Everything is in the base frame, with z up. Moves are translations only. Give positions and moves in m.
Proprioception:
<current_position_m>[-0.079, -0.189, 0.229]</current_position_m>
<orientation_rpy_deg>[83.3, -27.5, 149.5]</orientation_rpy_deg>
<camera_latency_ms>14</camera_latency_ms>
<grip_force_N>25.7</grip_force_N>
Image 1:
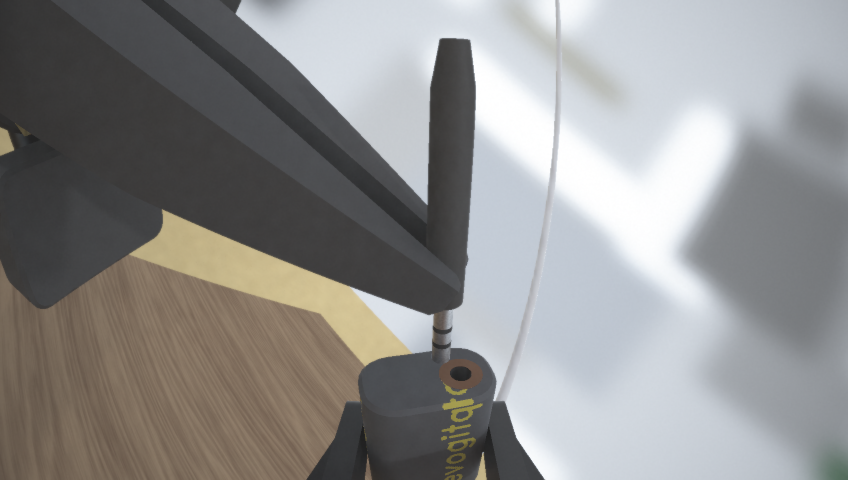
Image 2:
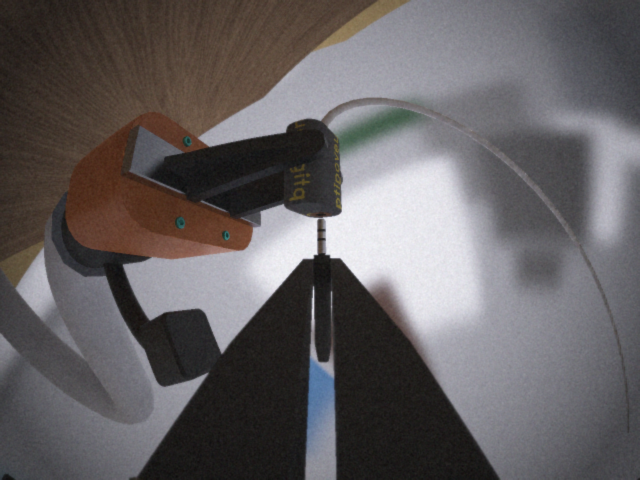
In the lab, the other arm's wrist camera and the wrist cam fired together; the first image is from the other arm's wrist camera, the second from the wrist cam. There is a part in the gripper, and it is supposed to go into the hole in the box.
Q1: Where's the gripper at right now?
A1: [-0.079, -0.189, 0.229]
